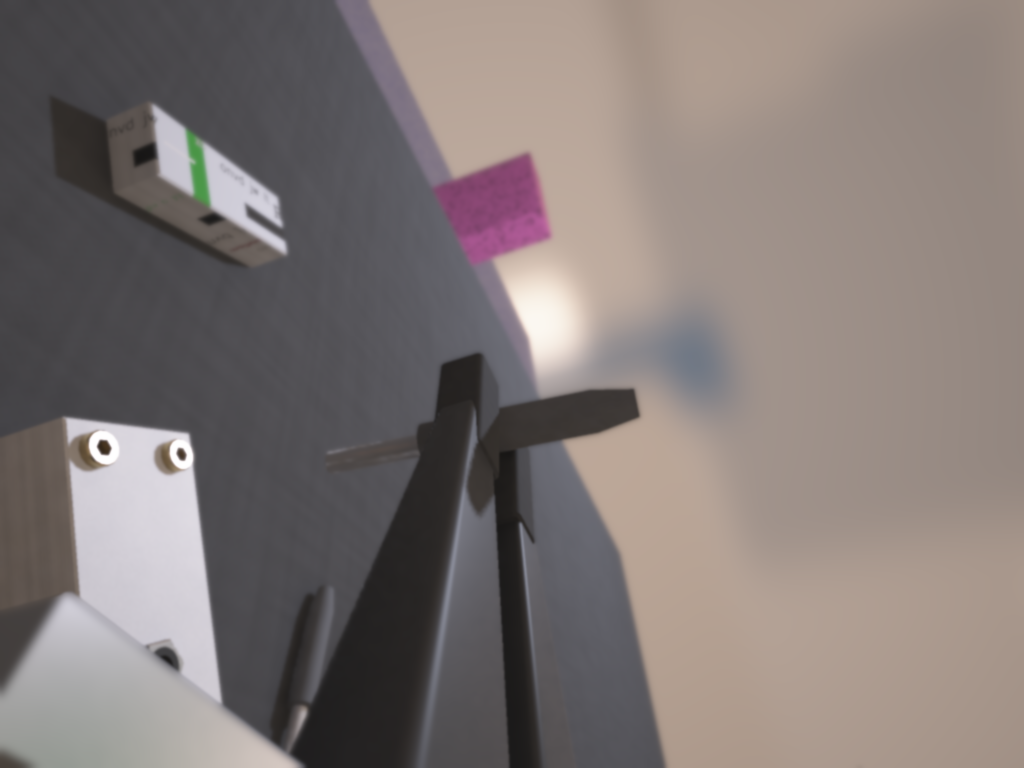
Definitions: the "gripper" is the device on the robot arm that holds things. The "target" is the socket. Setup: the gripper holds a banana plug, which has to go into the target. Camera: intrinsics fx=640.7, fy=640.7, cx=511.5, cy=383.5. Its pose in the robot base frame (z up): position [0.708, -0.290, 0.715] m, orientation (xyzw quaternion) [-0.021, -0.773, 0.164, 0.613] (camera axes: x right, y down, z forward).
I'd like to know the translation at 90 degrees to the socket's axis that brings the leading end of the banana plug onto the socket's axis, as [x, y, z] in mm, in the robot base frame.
[1.3, 27.2, 0.0]

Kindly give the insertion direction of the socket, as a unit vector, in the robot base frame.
[0.00, 0.00, -1.00]

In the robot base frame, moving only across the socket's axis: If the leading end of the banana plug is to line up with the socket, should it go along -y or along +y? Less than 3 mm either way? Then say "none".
+y

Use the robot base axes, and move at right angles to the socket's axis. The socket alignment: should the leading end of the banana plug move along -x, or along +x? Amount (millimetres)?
+x, 1.3 mm

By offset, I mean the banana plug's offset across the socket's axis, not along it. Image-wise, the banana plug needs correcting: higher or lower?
Lower

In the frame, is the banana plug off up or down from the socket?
up

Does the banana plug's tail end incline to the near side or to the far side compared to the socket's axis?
Far side

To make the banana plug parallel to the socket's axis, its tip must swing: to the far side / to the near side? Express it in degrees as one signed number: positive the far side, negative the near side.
1.5

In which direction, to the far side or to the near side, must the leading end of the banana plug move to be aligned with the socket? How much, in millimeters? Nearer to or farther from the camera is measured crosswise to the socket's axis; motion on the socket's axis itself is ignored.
Near side, 3.0 mm

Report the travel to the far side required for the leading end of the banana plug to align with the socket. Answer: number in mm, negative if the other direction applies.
-3.0

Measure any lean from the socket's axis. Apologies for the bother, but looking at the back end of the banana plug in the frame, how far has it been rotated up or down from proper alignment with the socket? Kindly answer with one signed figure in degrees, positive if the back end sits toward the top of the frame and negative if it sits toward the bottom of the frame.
-4.5°

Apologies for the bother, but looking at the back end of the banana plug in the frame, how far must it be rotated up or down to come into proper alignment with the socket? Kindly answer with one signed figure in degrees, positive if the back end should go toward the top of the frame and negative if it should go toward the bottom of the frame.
+4.5°
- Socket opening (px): (163, 668)
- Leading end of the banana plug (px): (328, 463)
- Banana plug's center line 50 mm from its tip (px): (612, 407)
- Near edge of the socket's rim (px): (153, 673)
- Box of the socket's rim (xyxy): [153, 655, 173, 682]
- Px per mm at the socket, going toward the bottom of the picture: 6.0
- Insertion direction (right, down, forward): [-0.94, 0.28, 0.20]
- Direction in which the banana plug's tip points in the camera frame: [-0.96, 0.20, 0.18]
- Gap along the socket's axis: 36.8 mm
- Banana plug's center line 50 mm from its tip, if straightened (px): (605, 383)
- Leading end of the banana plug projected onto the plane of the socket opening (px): (152, 513)
